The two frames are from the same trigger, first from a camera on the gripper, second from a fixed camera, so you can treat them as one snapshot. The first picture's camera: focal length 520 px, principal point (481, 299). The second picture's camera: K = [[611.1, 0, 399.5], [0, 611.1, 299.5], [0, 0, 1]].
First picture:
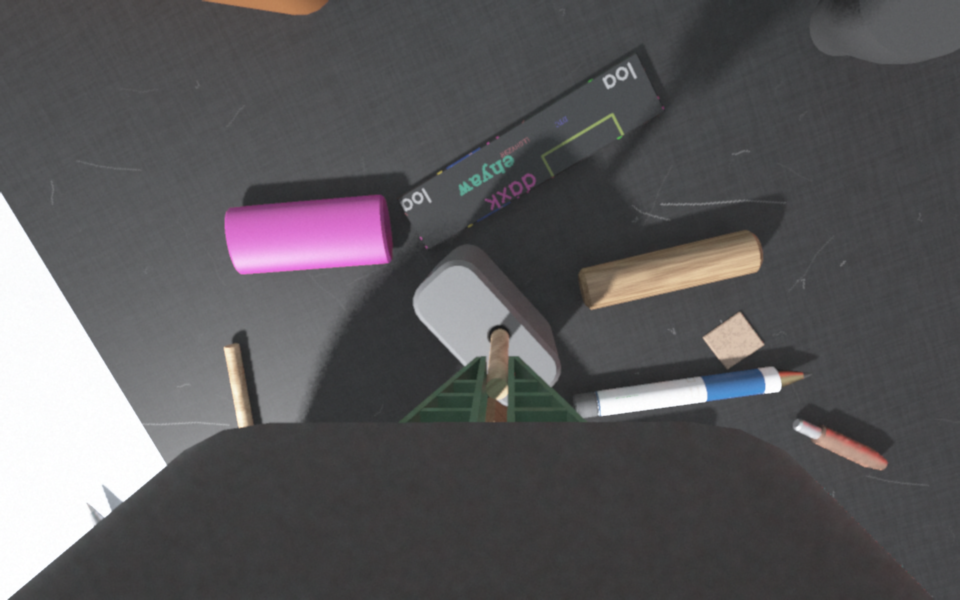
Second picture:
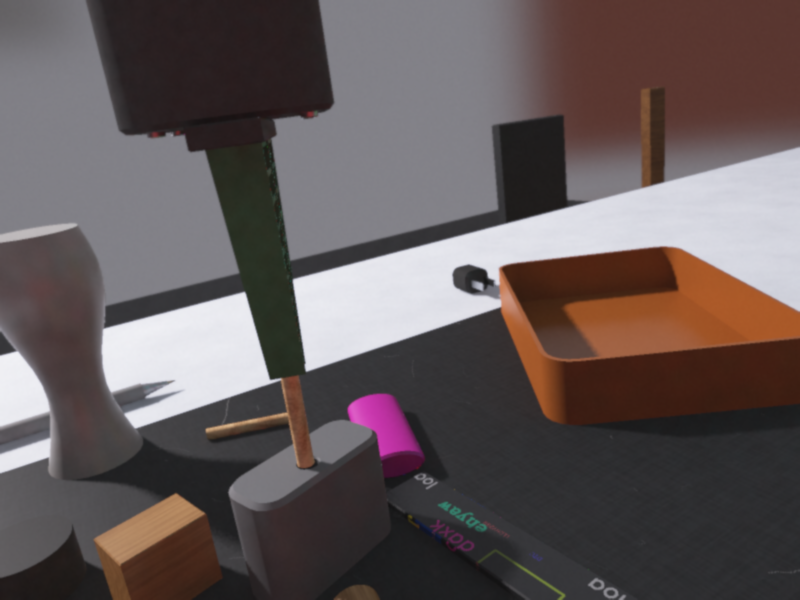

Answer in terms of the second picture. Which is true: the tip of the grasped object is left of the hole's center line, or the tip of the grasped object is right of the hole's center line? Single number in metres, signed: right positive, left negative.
-0.001

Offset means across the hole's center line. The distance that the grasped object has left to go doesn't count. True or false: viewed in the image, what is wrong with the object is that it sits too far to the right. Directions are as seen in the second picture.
False

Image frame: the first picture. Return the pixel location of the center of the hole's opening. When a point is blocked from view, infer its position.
(499, 335)

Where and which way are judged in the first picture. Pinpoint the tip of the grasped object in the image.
(500, 337)

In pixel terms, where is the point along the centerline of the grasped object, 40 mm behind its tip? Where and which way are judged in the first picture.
(497, 380)

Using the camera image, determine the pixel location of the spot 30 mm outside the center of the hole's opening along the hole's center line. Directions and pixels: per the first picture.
(497, 365)

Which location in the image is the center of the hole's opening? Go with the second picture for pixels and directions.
(308, 462)

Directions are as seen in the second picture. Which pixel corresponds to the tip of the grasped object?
(306, 463)

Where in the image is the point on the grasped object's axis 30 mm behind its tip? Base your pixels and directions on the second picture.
(291, 389)

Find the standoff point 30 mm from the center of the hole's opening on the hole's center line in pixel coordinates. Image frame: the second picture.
(293, 388)

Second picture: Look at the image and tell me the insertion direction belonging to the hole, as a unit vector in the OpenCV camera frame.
[0.12, 0.95, 0.29]

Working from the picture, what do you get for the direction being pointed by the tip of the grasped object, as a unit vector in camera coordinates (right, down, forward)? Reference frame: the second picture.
[0.12, 0.95, 0.30]

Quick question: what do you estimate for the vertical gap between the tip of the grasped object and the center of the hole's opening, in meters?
0.000 m

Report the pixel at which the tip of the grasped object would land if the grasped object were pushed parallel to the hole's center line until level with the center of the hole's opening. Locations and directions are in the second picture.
(306, 463)

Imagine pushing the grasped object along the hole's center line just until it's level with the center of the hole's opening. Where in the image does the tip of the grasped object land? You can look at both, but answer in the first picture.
(500, 337)
